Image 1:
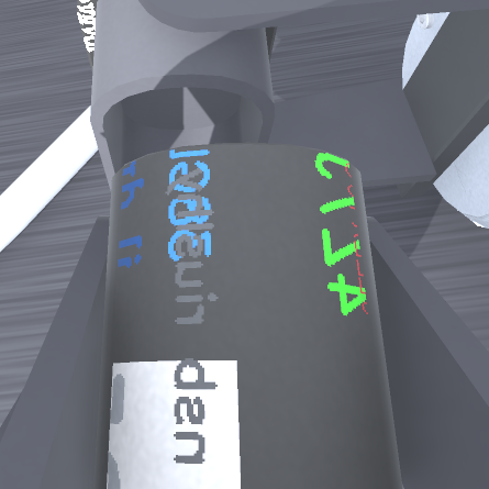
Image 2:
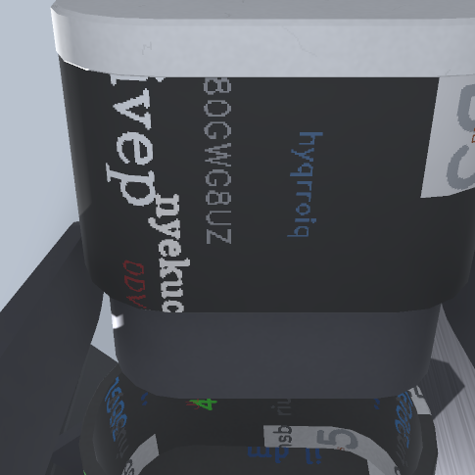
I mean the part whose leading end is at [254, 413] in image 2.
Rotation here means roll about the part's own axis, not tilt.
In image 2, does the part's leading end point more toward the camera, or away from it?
toward
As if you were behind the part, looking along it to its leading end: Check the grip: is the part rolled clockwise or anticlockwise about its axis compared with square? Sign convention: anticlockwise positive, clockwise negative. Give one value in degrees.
+4
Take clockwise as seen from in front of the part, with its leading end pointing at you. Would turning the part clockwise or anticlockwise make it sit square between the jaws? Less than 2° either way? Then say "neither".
anticlockwise
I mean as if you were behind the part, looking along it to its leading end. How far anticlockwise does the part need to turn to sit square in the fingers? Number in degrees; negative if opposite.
-4
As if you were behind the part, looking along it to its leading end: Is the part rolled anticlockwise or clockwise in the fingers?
anticlockwise
